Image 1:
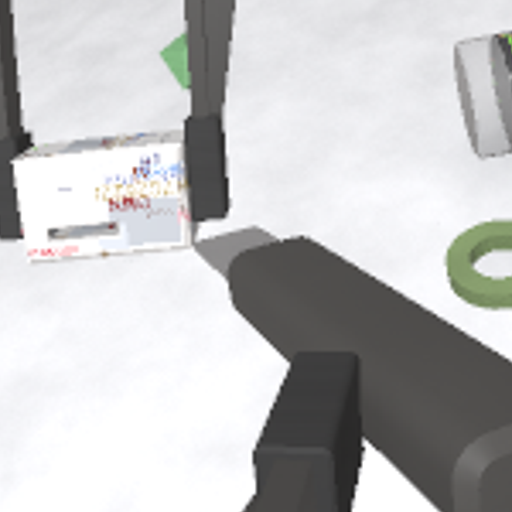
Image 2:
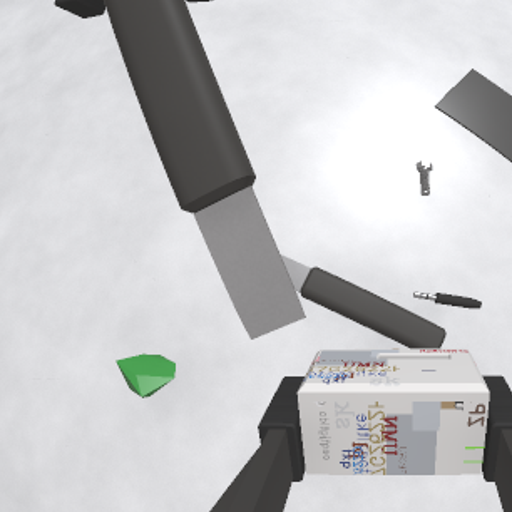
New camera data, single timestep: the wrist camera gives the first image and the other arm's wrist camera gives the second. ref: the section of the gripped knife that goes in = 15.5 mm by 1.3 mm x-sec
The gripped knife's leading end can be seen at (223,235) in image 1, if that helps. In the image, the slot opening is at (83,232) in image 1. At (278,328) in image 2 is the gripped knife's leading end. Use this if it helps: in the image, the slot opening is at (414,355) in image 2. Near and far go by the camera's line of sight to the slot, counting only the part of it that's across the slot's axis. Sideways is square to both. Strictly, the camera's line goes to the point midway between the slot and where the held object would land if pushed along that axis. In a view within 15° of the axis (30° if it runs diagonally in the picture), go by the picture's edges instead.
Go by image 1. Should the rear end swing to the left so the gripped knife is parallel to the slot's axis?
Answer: Yes

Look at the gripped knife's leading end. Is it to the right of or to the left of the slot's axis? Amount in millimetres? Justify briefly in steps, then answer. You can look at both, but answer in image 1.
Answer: Tip at (223,235), slot at (83,232)
Gap along the axis ≈ 6.9 mm
Pushed straight in, it lands at (225,227)
Its miss has a component of 125.3 px to the right
Scale that way ≈ 4.3 px/mm
Offset = 125.3 / 4.3 = 29.1 mm
=> Right, 29.1 mm

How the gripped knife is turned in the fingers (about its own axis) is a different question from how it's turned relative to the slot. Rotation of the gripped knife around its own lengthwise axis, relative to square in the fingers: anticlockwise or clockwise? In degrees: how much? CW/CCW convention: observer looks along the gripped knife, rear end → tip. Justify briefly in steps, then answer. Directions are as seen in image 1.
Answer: Across its tip, its midline runs from (191,243) to (255,227)
Square in the fingers, that would run from (190,240) to (255,230)
So it's rolled about 6° anticlockwise
=> Anticlockwise, 6°

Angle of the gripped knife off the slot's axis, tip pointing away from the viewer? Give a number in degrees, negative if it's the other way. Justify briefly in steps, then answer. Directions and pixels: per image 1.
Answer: Tip at (223,235)
50 mm back along its center line: (302,296)
If it were straight, that would be at (206,314)
The difference has a component of 53.3 px toward the viewer
At about 5.57 px/mm, that's 53.3 / 5.57 = 9.6 mm
Its rear end leans asin(9.6 / 50) = 11° that way, so its tip points away from the viewer
=> 11

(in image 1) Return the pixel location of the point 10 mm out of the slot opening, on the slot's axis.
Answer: (73,244)

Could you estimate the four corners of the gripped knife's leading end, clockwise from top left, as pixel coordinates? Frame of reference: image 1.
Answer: (190,242), (255,225), (255,228), (191,245)

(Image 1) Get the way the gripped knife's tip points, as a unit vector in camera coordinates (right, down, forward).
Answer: [-0.45, -0.35, 0.82]

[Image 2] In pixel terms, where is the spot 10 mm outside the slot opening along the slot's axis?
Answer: (414,315)

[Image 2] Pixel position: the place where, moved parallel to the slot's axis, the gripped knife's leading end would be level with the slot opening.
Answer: (280,354)
